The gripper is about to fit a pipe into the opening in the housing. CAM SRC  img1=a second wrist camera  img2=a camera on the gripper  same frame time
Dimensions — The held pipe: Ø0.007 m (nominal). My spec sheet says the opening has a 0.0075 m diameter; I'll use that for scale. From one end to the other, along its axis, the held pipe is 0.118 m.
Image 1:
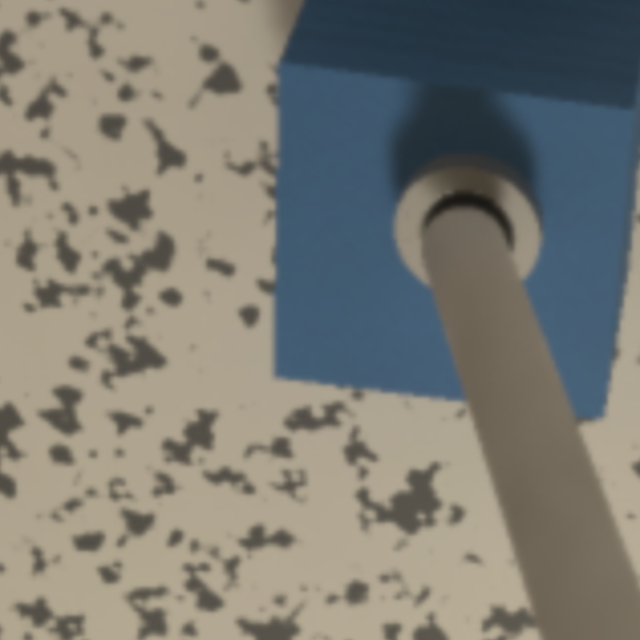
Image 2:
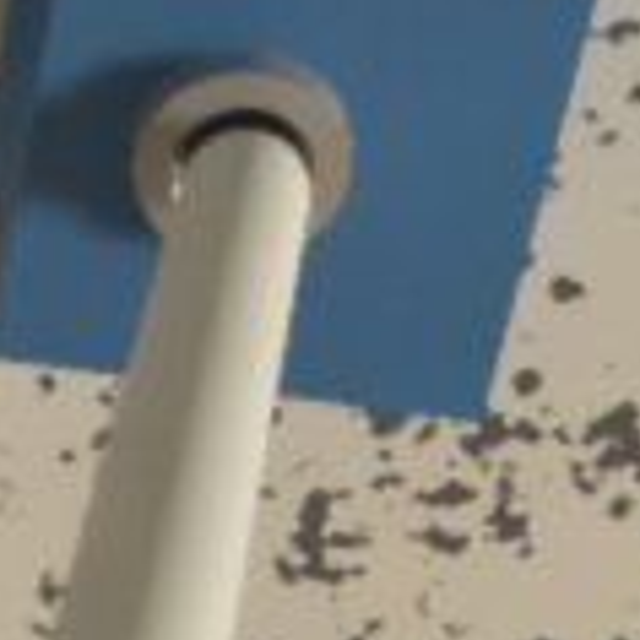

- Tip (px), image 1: [463, 249]
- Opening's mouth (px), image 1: [467, 234]
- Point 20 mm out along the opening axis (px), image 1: [436, 353]
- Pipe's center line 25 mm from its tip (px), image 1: [502, 359]
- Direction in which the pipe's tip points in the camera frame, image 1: [-0.23, -0.49, 0.84]
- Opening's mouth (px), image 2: [242, 169]
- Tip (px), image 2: [245, 192]
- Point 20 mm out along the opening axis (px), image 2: [262, 367]
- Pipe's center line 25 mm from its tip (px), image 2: [212, 335]
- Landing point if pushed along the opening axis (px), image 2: [243, 169]
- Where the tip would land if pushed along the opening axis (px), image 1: [467, 235]
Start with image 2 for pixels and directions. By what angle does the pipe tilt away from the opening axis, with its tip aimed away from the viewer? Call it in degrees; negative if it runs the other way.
+15
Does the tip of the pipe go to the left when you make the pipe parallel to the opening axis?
Yes
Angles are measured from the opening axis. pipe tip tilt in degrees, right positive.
5
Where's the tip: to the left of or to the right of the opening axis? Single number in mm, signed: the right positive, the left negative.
+0.1
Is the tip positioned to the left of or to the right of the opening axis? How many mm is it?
0.1 mm right
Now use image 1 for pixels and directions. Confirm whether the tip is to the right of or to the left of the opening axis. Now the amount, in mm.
0.0 mm
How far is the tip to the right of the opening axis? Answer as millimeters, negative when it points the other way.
0.0
